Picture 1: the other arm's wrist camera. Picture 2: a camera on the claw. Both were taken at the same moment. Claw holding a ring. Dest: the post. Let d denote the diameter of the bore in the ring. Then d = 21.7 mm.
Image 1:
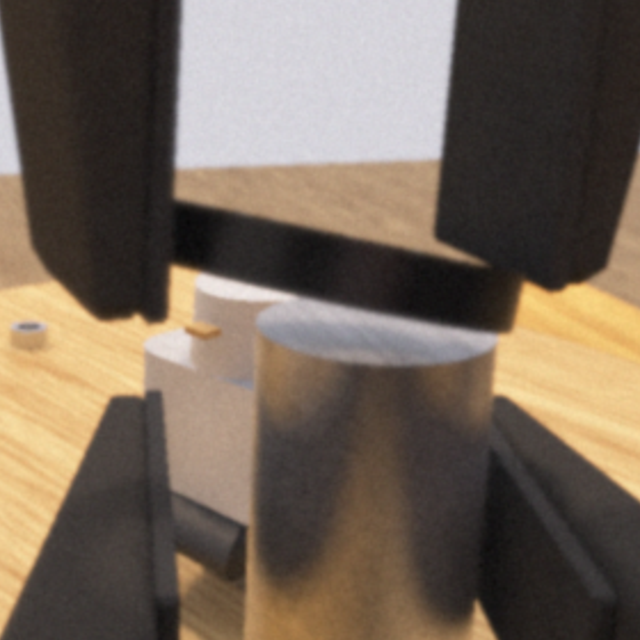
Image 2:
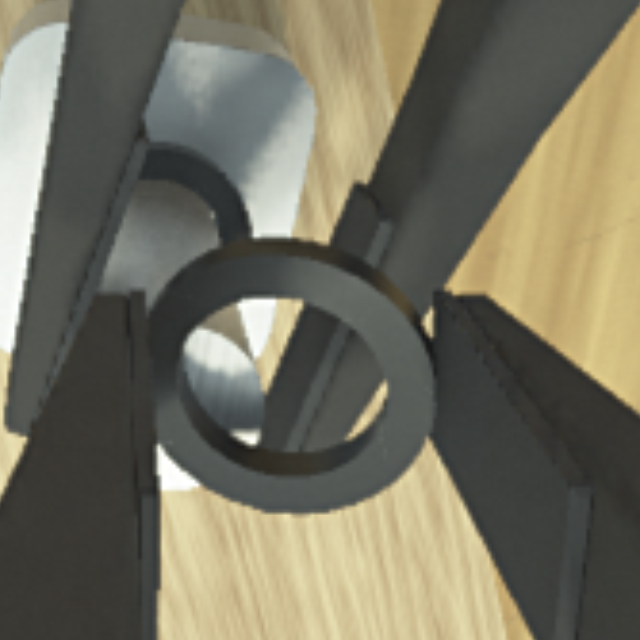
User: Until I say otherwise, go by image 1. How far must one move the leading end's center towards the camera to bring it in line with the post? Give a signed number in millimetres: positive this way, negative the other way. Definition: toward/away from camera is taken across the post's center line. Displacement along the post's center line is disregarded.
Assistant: -12.8
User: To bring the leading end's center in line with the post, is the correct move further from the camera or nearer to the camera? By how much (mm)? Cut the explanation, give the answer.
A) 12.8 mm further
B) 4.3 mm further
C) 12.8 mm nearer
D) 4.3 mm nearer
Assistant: A
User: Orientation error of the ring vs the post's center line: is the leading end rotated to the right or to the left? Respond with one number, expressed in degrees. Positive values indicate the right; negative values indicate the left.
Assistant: -10
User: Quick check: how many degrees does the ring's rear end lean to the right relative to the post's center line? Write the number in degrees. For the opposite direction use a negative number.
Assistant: 10
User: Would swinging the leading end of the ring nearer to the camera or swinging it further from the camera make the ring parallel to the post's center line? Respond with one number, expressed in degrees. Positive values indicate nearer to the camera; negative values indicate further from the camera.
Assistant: -13
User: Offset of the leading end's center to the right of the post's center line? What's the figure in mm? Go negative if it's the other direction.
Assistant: -5.8
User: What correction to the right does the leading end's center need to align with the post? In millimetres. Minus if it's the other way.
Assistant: 5.8
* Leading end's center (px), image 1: (305, 287)
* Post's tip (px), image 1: (375, 326)
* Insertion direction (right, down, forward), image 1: [-0.01, 0.97, 0.26]
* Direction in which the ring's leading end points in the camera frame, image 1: [-0.21, 0.98, 0.07]
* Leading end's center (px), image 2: (285, 367)
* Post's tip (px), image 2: (174, 408)
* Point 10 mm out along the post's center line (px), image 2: (180, 453)
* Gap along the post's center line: 6.7 mm
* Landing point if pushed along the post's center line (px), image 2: (276, 341)
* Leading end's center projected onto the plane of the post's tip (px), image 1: (301, 369)
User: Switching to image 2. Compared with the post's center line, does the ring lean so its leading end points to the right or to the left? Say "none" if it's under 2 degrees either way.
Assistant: Right
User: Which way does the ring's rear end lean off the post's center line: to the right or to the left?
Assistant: Left
